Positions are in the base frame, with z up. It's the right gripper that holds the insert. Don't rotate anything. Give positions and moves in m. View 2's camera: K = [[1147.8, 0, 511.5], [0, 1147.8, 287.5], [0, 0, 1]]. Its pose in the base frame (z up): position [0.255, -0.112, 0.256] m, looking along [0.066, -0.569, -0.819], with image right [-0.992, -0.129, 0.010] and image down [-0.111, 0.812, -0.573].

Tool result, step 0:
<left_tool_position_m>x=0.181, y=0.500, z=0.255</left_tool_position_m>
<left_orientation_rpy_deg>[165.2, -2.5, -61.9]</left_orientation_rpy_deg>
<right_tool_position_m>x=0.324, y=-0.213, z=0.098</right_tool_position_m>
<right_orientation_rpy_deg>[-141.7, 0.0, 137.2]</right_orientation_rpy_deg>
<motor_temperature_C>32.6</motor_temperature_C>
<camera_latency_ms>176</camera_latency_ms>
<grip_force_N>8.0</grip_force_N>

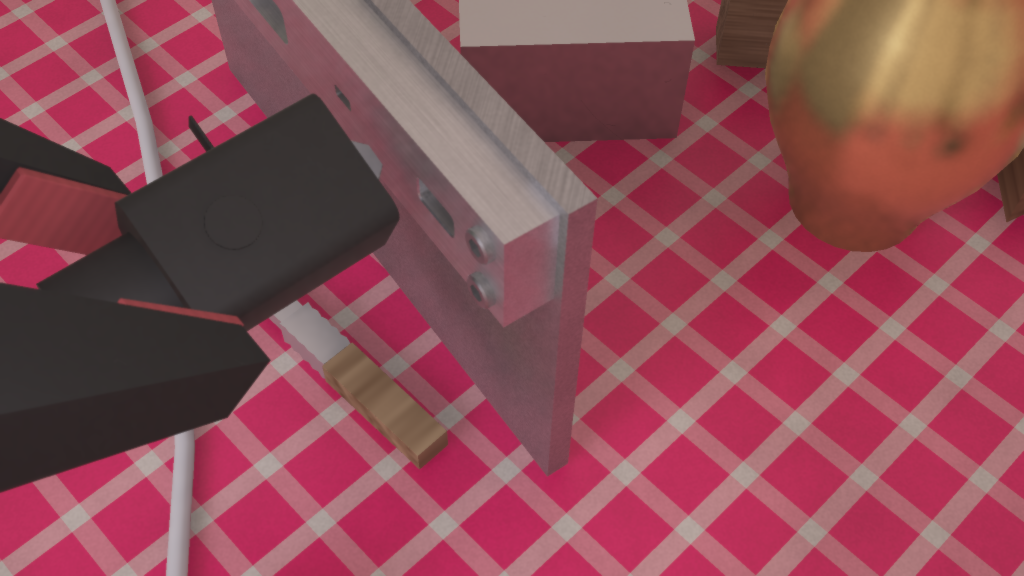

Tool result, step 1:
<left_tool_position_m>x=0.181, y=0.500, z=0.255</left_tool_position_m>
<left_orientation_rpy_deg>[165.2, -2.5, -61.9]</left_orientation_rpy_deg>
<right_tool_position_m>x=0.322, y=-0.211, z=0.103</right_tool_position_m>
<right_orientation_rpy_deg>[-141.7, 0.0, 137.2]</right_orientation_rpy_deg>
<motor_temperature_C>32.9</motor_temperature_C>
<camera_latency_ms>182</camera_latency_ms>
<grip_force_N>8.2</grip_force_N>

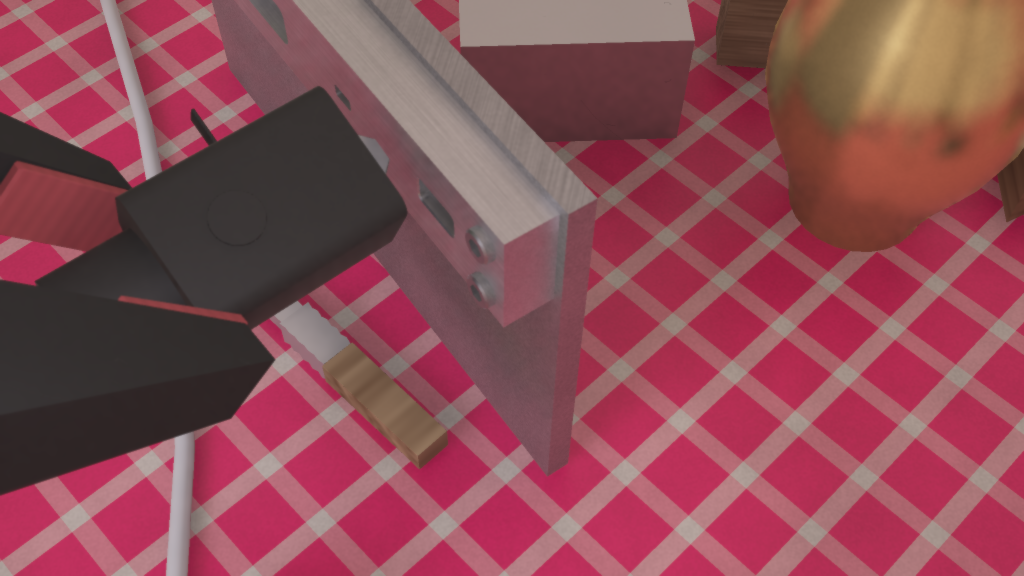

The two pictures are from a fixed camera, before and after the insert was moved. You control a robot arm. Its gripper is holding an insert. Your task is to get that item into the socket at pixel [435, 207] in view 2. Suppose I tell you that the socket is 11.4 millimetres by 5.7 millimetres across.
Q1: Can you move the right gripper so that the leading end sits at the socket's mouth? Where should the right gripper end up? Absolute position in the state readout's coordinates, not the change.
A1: x=0.311, y=-0.203, z=0.099
